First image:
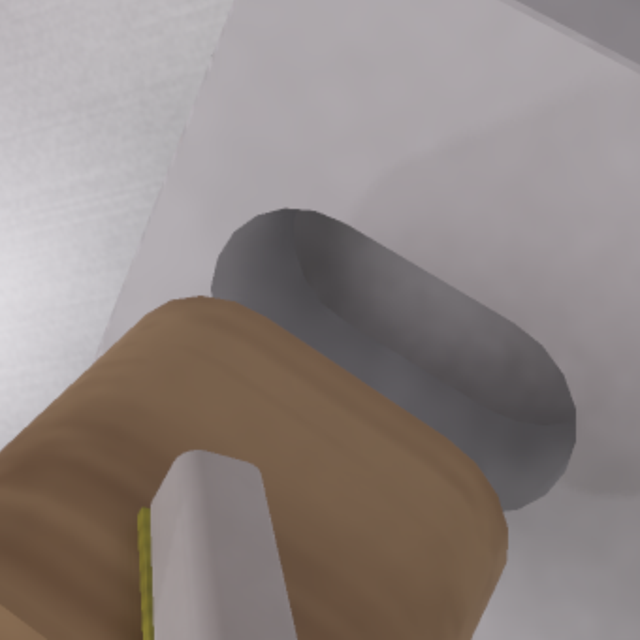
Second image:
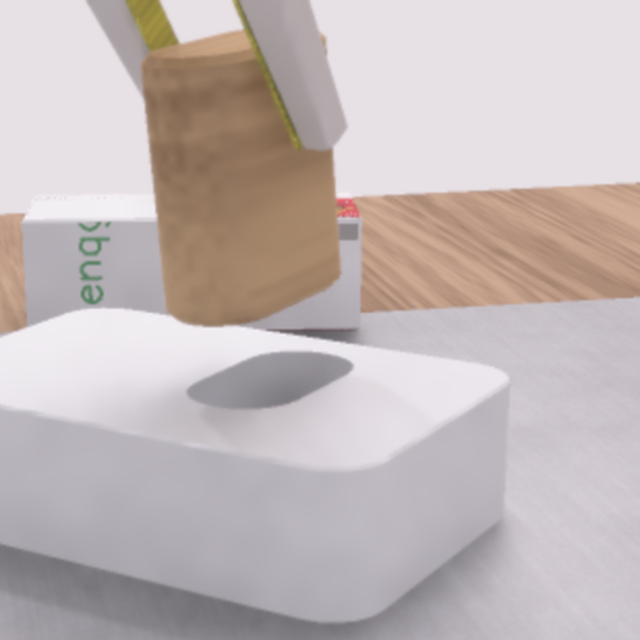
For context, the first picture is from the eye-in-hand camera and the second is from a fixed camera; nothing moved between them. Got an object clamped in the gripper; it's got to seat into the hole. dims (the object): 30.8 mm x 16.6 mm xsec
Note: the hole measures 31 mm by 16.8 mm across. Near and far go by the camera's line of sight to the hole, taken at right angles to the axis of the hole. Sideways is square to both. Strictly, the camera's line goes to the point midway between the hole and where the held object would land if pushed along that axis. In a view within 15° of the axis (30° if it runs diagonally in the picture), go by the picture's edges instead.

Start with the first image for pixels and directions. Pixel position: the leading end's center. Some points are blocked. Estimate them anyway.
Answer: (312, 451)
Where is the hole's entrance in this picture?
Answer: (385, 359)
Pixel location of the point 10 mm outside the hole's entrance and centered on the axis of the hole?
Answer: (333, 414)
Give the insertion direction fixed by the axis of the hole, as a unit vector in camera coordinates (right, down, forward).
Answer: [0.45, -0.24, 0.86]
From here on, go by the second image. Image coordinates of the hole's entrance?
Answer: (272, 378)
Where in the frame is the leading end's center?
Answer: (255, 298)
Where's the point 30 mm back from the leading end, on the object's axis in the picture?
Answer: (238, 86)
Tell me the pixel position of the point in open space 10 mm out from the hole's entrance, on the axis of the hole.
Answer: (272, 311)
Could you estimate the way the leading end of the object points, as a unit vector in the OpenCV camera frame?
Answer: [0.08, 0.93, 0.36]
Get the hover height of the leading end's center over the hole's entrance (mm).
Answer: 11.5 mm
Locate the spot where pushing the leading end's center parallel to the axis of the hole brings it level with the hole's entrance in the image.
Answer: (256, 375)
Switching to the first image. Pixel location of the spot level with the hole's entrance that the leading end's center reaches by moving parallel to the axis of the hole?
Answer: (372, 386)
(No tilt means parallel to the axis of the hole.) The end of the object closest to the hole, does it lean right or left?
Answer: It leans left.
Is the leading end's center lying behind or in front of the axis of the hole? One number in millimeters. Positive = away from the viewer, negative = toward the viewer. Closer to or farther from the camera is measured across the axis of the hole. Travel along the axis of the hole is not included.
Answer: 2.6
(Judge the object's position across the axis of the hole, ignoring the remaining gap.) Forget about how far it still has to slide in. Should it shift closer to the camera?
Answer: Yes
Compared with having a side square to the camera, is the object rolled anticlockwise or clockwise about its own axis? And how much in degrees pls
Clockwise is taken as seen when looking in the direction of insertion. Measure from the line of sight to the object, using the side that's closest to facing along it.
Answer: anticlockwise, 4 degrees
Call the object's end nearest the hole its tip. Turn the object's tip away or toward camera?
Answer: away
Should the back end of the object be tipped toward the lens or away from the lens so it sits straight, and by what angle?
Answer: Toward the lens, 2°
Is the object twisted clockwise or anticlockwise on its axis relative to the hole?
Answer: clockwise
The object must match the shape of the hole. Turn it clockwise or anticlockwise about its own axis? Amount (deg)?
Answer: anticlockwise, 5 degrees
